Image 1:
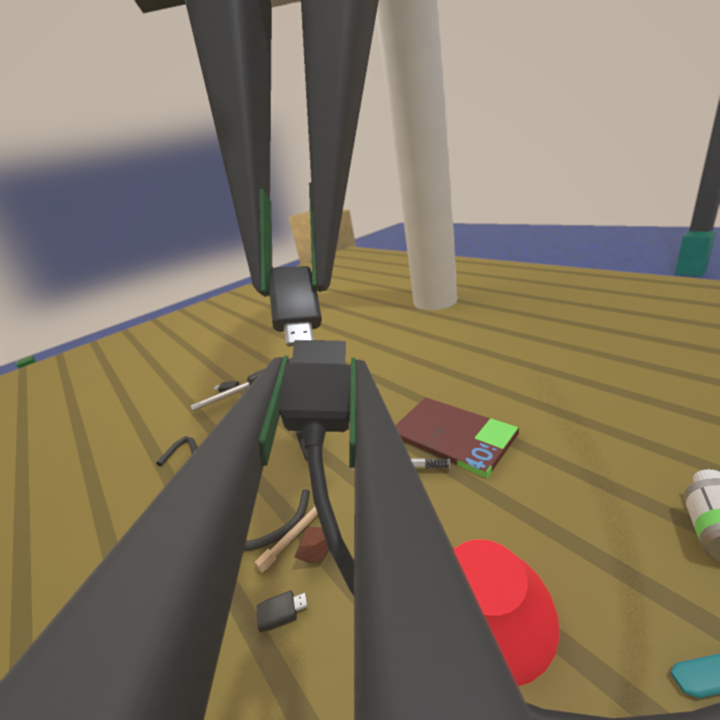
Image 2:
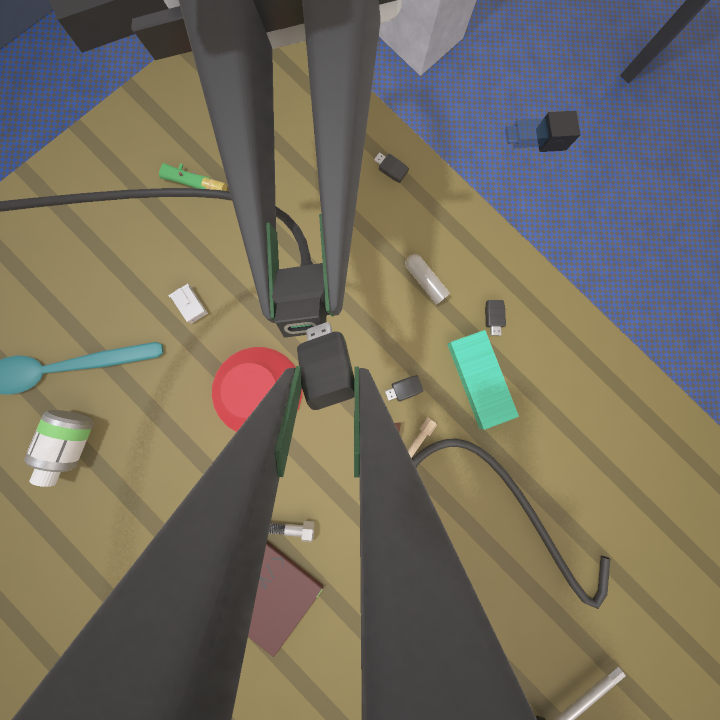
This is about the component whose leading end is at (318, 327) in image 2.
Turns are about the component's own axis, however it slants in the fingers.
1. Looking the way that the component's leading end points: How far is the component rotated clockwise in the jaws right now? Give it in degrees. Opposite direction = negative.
-17

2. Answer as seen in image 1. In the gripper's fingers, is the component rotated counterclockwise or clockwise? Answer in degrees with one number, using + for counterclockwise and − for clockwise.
-17

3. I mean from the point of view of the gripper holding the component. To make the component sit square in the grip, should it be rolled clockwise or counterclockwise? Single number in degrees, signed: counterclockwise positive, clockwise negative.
-17

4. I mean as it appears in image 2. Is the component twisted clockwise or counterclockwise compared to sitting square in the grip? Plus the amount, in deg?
counterclockwise, 17°
